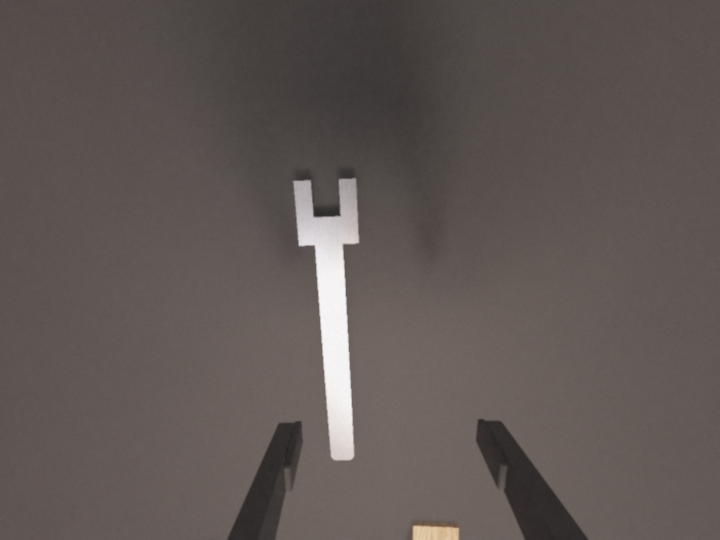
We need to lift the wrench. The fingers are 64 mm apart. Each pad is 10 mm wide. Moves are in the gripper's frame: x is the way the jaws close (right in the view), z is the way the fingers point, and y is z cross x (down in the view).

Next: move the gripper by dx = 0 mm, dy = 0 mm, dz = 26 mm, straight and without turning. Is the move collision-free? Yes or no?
Yes
